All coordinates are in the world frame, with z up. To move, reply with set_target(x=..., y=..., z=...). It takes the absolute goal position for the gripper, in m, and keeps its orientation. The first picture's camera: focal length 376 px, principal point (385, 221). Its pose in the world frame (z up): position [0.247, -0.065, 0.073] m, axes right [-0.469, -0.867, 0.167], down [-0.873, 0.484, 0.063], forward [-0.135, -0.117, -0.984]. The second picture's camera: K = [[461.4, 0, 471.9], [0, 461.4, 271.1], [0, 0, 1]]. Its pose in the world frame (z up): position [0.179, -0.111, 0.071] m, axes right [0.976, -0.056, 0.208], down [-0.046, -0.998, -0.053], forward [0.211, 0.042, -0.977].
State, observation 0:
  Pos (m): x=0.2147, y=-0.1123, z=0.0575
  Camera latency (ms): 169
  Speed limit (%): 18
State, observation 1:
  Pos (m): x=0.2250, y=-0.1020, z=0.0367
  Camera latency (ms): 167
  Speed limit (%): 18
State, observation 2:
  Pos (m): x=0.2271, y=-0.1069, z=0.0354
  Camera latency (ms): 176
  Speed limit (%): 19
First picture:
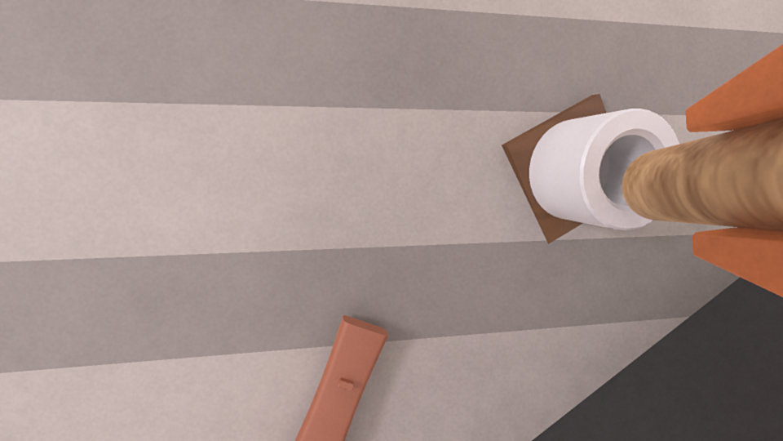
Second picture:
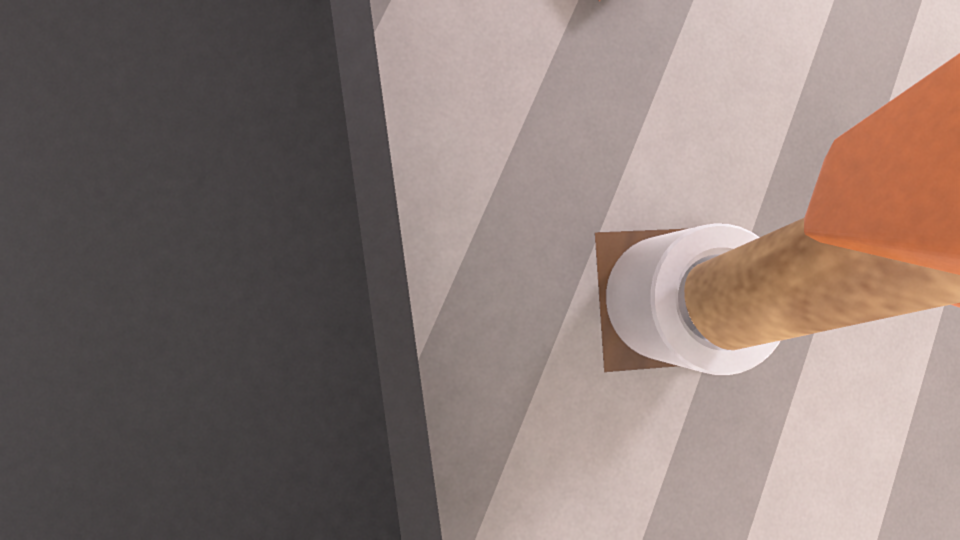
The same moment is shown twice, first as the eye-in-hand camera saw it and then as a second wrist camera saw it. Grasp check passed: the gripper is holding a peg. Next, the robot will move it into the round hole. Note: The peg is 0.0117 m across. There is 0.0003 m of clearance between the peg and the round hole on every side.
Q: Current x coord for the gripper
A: 0.2271
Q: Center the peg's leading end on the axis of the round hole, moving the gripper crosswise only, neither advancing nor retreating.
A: set_target(x=0.2302, y=-0.1061, z=0.0357)
